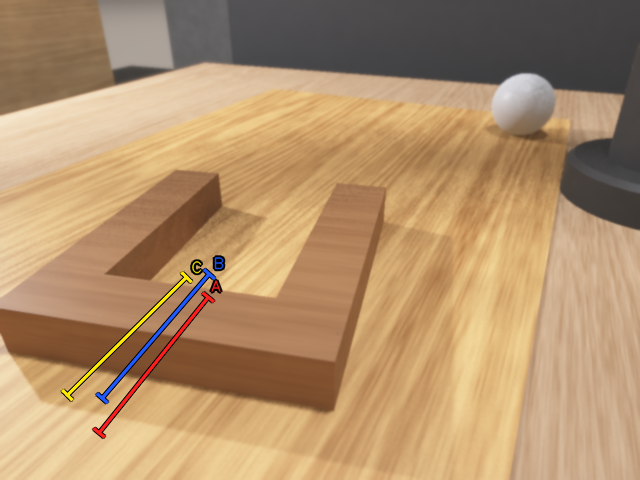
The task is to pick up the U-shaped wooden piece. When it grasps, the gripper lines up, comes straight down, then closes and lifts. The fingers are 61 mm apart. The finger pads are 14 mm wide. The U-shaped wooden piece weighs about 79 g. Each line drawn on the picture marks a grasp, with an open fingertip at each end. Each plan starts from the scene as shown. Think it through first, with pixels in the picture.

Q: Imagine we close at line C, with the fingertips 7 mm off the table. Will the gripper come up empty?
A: Open fingertips: [67, 395] and [186, 277]
Way in: clear.
The fingers overlap it by 11 mm from their tips.
Width at the pads: 24 mm
Once gripped, the pads press on it head-on.
Weight: about 79 g
Center of mass: [221, 267], 40 mm horizontally from the middle of where it's gripped
The pads can hold that.
Answer: No

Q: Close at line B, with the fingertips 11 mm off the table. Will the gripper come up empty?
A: Open fingertips: [102, 398] and [209, 274]
Way in: clear.
The fingers overlap it by 7 mm from their tips.
Width at the pads: 23 mm
Once gripped, the pads press on it head-on.
Weight: about 79 g
Center of mass: [221, 267], 39 mm horizontally from the middle of where it's gripped
The pads can hold that.
Answer: No
